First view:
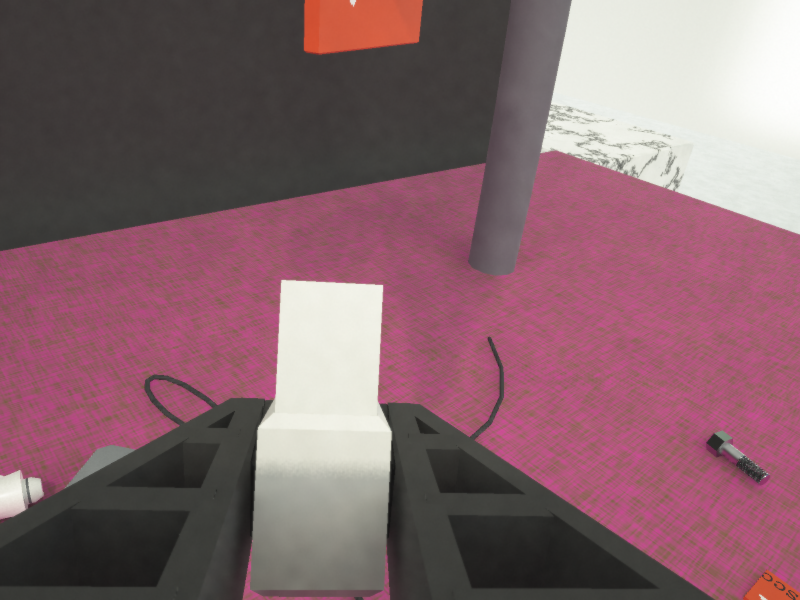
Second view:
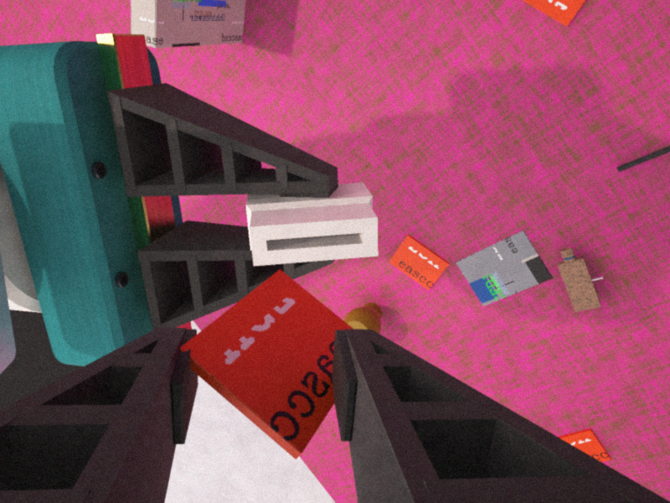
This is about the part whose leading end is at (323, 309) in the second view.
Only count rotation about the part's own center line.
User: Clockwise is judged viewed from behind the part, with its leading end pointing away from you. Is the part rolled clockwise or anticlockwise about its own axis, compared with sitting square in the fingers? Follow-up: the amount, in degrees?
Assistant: 27° clockwise
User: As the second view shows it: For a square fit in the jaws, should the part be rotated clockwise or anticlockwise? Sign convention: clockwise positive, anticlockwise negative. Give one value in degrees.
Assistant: -27
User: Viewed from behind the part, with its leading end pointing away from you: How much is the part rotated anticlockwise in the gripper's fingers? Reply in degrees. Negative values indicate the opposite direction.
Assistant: -27
